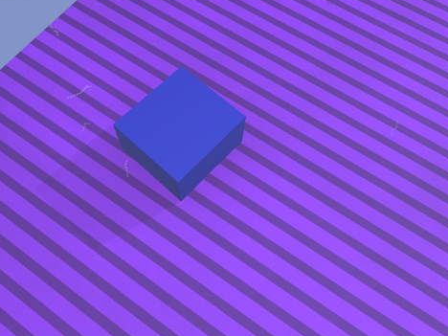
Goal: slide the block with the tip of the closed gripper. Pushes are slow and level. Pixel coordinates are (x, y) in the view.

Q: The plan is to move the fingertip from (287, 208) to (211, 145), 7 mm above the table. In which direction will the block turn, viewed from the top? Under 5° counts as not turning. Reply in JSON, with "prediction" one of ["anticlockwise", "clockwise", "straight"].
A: {"prediction": "anticlockwise"}
